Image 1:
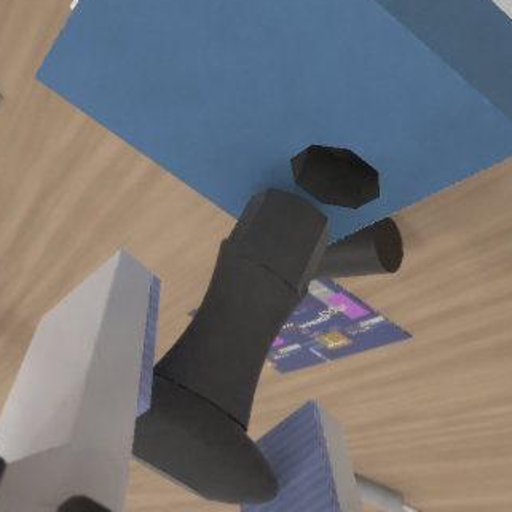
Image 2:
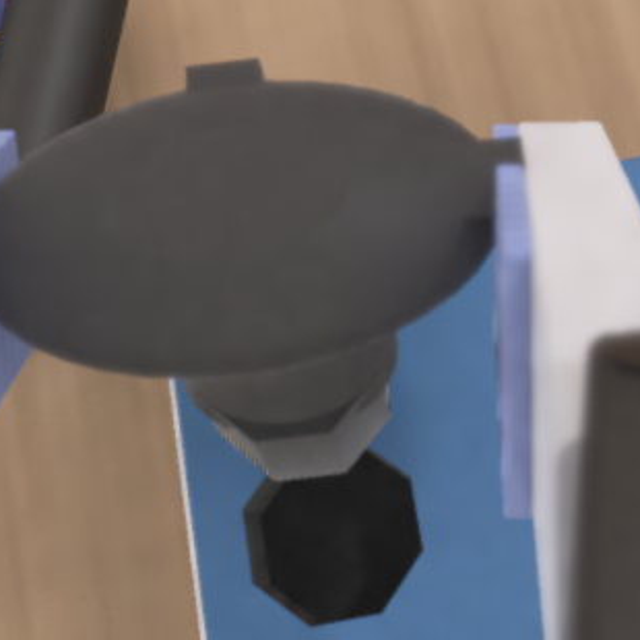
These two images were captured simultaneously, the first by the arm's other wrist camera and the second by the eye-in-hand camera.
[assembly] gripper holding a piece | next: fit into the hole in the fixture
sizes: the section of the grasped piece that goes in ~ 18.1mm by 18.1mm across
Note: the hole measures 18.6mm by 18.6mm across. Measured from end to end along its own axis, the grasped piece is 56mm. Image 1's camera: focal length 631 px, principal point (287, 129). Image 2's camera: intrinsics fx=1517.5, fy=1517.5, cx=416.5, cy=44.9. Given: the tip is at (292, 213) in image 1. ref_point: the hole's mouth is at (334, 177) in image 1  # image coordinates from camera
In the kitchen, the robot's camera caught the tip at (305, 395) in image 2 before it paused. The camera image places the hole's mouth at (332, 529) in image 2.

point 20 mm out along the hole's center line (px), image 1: (307, 257)
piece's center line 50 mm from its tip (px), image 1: (178, 441)
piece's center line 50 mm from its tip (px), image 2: (234, 219)
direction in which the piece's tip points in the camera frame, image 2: [0.05, 0.48, 0.87]
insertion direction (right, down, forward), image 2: [0.04, 0.34, 0.94]
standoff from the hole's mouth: 3.4 mm
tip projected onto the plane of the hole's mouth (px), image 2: (308, 399)
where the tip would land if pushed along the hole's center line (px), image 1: (296, 201)

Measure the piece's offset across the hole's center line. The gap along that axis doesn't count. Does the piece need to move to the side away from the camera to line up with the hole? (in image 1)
No

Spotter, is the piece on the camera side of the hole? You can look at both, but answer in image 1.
No

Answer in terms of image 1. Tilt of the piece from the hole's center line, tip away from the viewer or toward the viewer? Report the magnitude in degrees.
toward, 7°

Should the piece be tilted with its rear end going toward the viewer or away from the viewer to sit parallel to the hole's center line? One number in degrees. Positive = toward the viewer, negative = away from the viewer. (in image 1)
7

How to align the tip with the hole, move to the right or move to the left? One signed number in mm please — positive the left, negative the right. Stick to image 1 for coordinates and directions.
-5.9

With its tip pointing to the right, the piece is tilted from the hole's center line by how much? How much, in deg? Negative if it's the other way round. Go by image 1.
5

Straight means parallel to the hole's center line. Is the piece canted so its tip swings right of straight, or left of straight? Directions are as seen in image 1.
Right

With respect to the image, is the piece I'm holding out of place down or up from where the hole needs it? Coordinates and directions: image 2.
up

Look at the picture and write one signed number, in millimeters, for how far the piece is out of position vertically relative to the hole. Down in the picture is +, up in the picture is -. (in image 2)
-13.8 mm
